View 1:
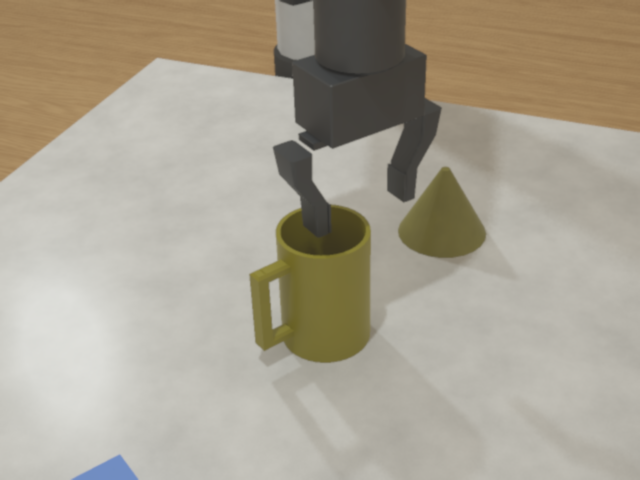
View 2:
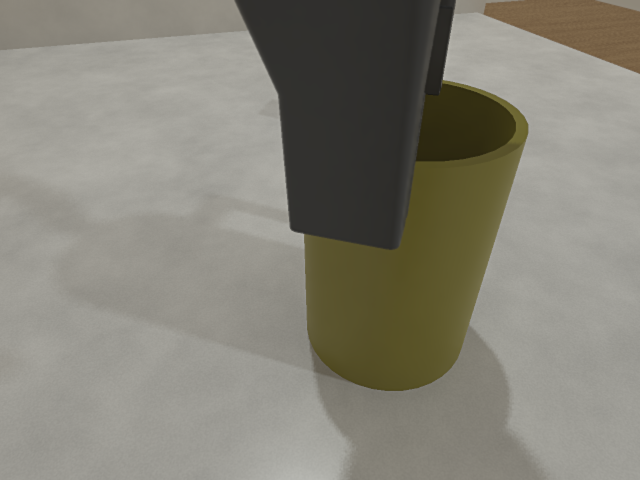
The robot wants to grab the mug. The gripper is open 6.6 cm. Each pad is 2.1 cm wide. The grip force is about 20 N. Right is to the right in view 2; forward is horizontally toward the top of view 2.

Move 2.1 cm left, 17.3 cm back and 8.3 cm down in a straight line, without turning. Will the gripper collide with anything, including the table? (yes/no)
yes
